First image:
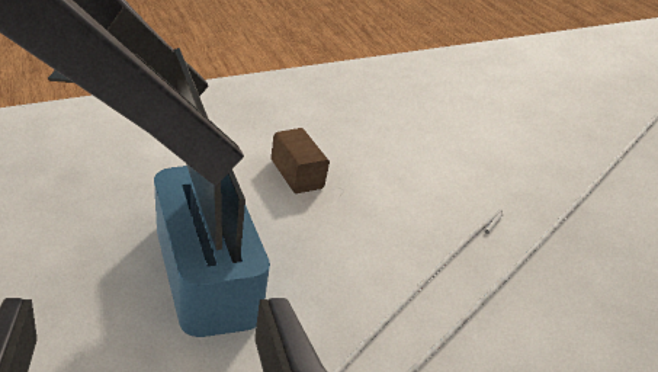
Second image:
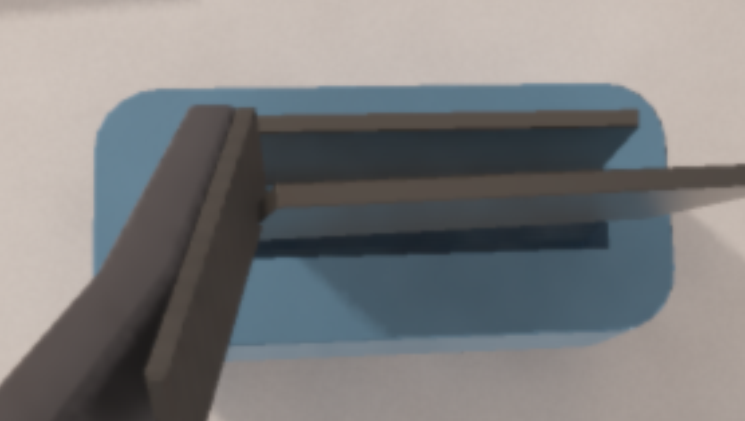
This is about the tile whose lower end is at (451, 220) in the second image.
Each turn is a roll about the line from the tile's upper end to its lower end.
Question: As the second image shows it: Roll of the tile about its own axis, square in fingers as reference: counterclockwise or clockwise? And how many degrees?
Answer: Counterclockwise, 4°
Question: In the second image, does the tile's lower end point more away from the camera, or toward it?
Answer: Away
